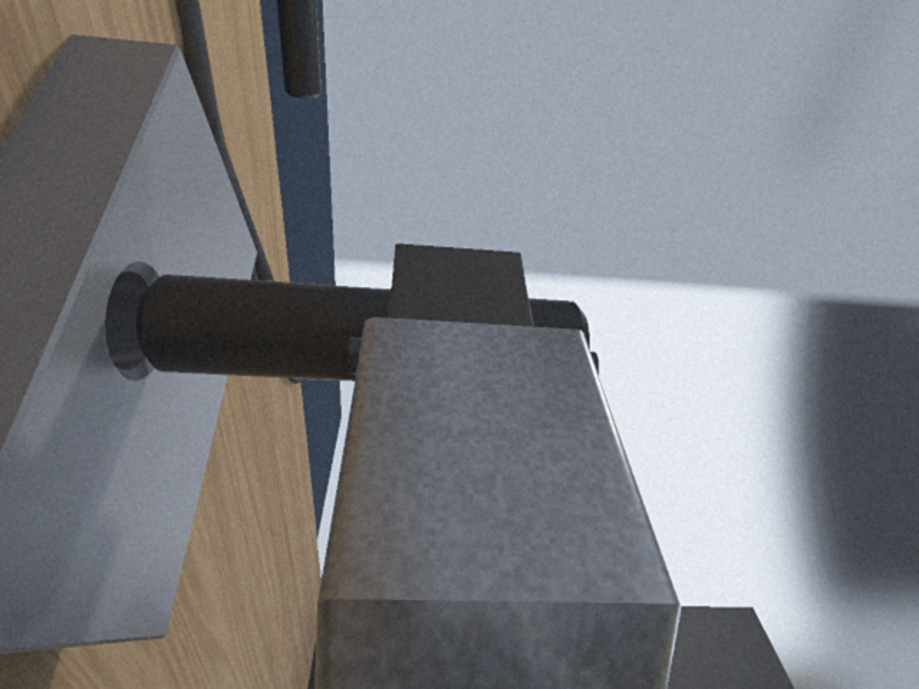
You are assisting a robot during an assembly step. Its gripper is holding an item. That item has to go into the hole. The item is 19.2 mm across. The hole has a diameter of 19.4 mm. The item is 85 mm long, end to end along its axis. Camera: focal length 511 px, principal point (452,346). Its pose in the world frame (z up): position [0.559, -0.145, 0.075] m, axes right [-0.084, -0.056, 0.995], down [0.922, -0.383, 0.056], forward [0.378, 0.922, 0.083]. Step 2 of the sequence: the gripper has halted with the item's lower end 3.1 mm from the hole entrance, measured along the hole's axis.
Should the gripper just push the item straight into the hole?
Yes. It's lined up and straight, so guide it straight in.

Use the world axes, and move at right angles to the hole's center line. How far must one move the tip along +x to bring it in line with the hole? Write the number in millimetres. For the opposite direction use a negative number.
-0.1

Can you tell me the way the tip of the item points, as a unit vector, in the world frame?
[0.00, 0.00, -1.00]

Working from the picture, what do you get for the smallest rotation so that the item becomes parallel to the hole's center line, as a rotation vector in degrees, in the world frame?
[0, 0, 0]

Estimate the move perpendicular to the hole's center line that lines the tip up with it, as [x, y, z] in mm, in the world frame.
[-0.1, 0.0, 0.0]

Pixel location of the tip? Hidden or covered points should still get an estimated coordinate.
(157,322)

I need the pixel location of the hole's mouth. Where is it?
(140,321)

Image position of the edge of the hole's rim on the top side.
(143,272)

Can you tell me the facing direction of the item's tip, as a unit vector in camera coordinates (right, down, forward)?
[-0.99, -0.06, -0.08]

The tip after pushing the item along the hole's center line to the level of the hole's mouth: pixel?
(140,321)
